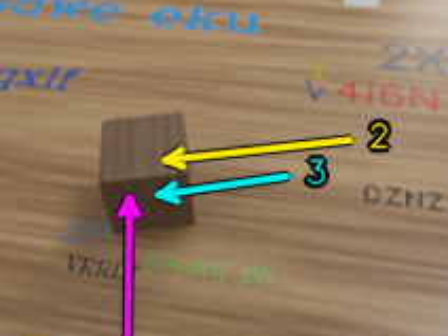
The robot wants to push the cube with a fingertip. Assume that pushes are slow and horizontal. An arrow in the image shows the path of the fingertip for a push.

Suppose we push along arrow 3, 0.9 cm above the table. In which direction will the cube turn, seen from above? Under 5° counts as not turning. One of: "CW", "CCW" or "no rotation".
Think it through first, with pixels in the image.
The push goes from [286, 176] to [159, 194].
In the image, it goes mostly left.
The center of mass is at [149, 172]. Projected to the push's height, it's at [150, 178].
The push's line passes below the center of mass.
Pushing left, below the center of mass, turns it clockwise.
Answer: CW
